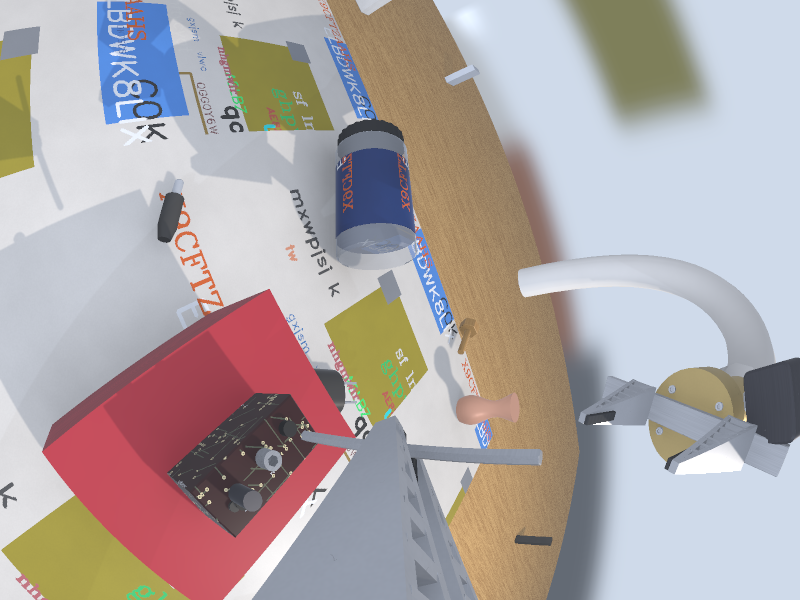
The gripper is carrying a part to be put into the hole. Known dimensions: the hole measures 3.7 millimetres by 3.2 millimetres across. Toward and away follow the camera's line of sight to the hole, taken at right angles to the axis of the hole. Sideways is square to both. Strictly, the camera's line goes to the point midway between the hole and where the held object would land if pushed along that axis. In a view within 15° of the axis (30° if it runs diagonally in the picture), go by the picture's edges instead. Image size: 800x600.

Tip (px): x=304, y=435
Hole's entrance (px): x=273, y=460
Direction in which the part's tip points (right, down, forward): [-0.81, 0.16, 0.57]
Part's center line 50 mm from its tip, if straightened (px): x=468, y=450
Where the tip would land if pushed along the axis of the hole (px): x=292, y=433

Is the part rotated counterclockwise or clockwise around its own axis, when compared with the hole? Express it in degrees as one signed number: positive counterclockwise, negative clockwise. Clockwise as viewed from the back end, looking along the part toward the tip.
0

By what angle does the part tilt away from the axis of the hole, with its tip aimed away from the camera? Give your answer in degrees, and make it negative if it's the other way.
-1

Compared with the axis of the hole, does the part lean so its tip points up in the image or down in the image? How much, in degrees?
Up, 1 deg

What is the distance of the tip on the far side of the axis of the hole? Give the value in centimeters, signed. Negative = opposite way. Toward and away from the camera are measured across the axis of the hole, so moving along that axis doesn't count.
0.51

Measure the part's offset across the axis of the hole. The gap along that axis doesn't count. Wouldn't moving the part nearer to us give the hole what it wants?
Yes
